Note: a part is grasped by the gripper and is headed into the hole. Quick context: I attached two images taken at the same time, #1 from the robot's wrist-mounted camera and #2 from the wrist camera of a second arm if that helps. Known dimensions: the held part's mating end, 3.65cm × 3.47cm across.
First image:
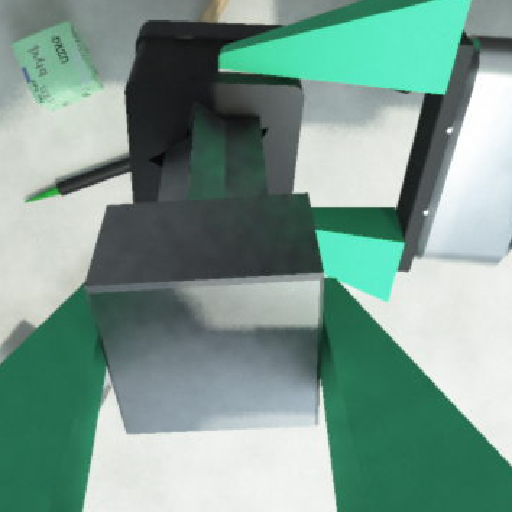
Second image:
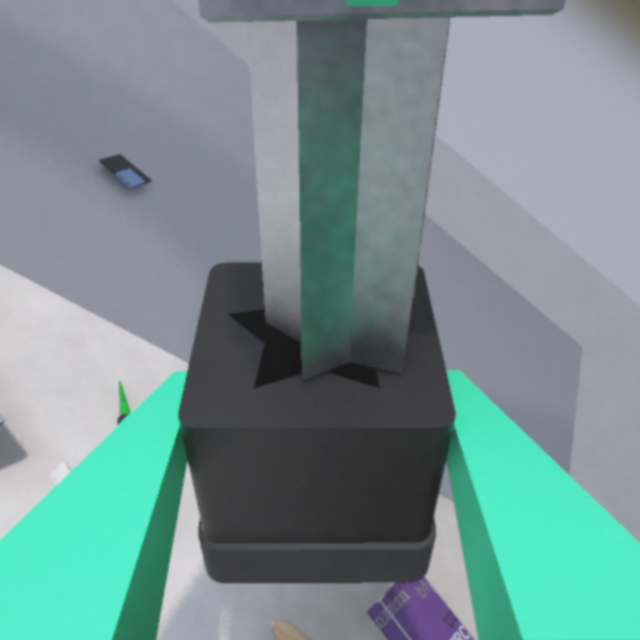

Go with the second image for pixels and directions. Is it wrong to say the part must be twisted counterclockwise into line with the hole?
Yes
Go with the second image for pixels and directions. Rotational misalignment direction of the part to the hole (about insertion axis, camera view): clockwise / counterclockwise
counterclockwise
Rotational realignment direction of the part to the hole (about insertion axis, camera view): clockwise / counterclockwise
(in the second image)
clockwise
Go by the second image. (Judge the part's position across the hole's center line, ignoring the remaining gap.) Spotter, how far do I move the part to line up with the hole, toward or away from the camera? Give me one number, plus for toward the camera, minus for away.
-1.5 mm
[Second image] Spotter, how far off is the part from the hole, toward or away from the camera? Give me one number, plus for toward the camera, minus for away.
+1.5 mm
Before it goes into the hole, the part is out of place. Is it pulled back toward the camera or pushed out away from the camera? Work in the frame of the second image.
Pulled back
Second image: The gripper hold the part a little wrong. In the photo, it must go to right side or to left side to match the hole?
Left side
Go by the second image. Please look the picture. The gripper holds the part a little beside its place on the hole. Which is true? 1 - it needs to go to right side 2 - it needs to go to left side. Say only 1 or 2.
2
